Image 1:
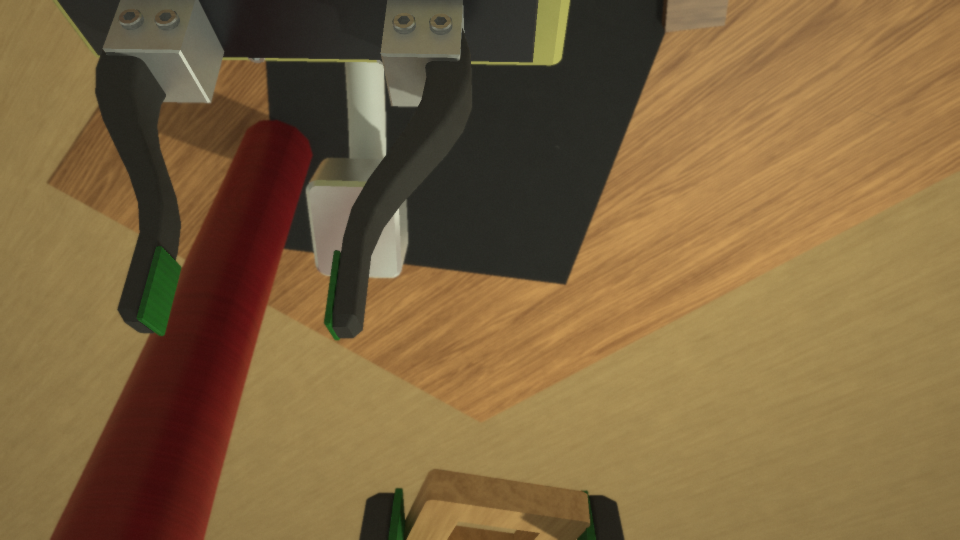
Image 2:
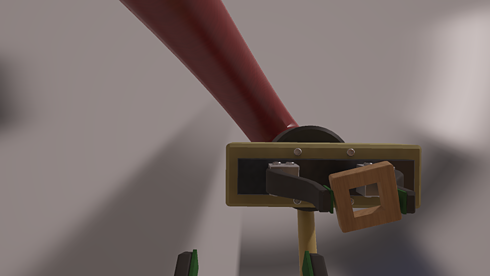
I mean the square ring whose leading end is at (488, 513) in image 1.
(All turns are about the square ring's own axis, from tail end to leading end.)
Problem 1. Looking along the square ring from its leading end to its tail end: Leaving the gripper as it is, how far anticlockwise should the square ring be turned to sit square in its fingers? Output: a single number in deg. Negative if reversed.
-15
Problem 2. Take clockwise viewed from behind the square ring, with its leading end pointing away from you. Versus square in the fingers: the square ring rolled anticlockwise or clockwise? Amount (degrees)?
Clockwise, 15 degrees
